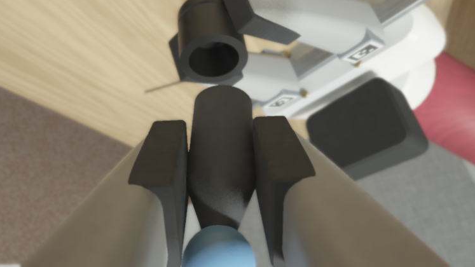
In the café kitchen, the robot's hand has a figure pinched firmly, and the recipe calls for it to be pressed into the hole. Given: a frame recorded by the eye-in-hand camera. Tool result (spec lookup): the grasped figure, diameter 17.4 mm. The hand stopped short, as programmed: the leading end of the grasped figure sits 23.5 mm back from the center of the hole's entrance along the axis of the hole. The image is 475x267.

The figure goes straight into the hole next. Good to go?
Not yet. Swing the figure's back end 7.3° right and 6.6° away from the camera, pivoting on its leading end. Move the figure 1 mm left and 6 mm away from the camera. Then slide it straight in.
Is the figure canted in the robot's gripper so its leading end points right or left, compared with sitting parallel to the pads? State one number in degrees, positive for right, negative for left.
3.6
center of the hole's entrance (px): (214, 60)
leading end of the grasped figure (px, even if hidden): (223, 104)
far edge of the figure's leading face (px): (225, 121)
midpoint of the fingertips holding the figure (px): (220, 151)
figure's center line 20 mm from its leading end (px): (221, 161)
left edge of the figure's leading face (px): (196, 105)
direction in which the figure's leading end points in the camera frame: [0.02, -0.75, 0.66]
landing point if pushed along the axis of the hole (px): (215, 48)
